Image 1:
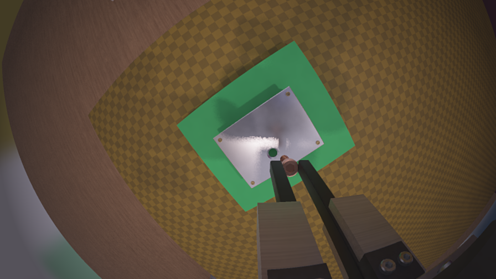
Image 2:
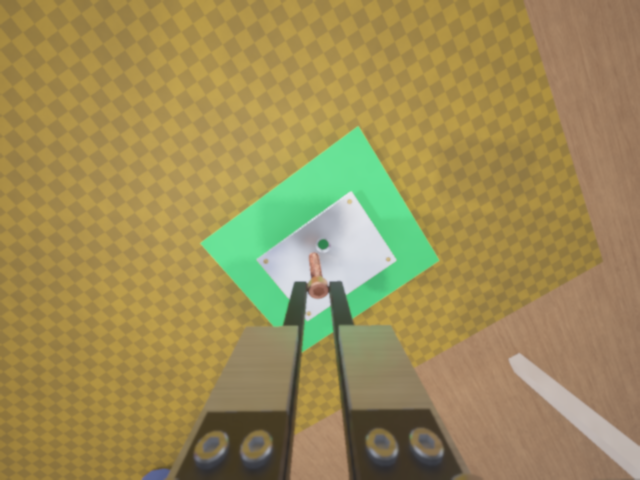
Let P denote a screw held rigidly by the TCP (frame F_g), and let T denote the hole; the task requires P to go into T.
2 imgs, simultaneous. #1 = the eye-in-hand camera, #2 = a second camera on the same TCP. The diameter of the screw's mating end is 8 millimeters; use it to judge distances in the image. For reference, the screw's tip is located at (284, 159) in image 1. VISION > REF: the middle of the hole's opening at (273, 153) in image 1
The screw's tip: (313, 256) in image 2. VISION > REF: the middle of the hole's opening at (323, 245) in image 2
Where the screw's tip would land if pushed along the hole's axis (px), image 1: (281, 151)
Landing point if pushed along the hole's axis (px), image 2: (312, 248)

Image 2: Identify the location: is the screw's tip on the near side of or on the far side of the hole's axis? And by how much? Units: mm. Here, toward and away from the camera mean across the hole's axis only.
Far side, 0.6 mm
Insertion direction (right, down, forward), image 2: [-0.07, -0.23, 0.97]
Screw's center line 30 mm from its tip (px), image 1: (288, 165)

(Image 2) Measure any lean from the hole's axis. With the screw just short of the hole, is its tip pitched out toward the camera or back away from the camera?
Out toward the camera

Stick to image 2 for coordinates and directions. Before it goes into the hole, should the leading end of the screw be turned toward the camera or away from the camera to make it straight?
away
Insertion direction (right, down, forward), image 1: [0.06, -0.24, 0.97]

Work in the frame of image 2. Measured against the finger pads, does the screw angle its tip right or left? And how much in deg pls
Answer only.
Left, 5°
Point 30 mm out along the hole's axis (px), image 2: (327, 256)

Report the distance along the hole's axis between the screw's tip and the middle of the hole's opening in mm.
Hard to tell from this far: probably 16 to 36 mm. A closer look would help.

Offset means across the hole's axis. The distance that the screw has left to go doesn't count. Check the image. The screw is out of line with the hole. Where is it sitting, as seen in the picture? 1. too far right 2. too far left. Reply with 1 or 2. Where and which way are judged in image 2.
2
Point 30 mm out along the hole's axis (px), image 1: (275, 165)

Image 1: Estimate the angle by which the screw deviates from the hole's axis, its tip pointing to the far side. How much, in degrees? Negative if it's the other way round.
+12

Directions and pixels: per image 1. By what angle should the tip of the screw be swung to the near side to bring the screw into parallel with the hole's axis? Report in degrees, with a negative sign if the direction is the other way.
+12
